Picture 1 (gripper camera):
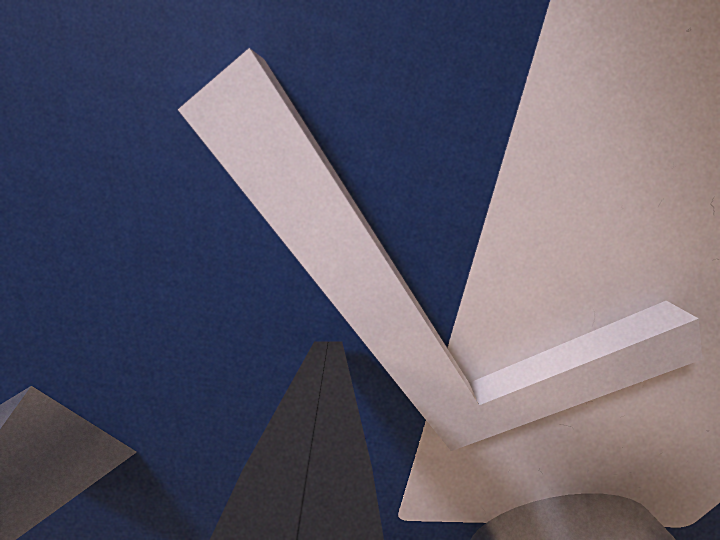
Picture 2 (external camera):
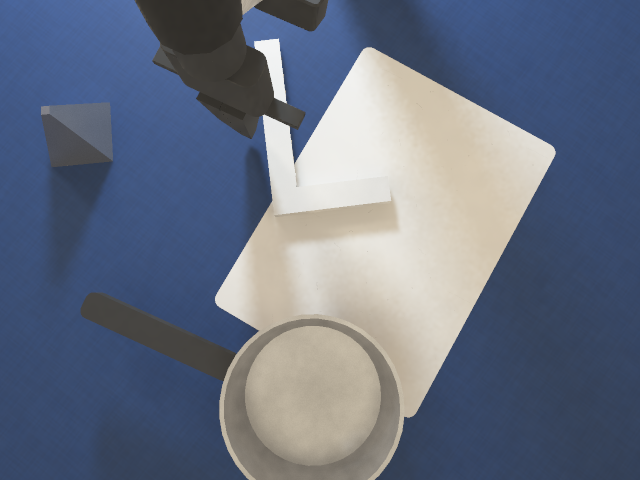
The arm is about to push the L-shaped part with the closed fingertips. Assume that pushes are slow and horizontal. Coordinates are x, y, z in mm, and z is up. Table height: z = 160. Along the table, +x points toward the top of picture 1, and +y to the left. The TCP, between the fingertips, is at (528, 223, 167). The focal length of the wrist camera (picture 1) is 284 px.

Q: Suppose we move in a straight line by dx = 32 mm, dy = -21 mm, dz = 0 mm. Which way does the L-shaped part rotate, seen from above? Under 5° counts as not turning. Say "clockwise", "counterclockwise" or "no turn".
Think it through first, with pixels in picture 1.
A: The push goes from (328, 347) to (386, 275).
In picture 1, it goes mostly up.
The center of mass is at (454, 333).
The push's line passes left of the center of mass.
Pushing up, left of the center of mass, turns it clockwise.
Answer: clockwise

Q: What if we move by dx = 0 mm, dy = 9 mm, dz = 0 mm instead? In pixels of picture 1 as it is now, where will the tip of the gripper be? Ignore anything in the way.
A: (305, 348)

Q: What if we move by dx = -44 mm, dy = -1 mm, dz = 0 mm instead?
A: (336, 421)

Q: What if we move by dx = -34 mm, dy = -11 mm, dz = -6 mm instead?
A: (357, 395)
